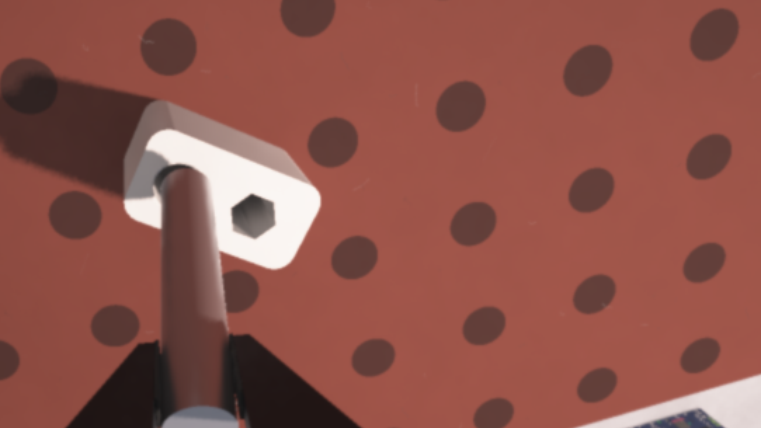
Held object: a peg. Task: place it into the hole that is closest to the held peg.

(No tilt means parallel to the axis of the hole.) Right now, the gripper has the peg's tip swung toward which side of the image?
Right
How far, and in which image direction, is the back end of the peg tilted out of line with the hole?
6° to the left
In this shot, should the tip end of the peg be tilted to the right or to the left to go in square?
It should be tilted to the left.
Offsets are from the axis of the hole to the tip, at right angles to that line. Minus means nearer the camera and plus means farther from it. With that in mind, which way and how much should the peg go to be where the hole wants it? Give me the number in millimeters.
+2.2 mm
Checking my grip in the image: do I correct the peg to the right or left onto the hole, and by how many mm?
Left, 2.1 mm
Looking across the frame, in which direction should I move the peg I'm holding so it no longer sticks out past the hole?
To the left.
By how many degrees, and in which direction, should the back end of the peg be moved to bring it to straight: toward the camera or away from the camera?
14°, toward the camera
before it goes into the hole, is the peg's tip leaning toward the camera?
yes
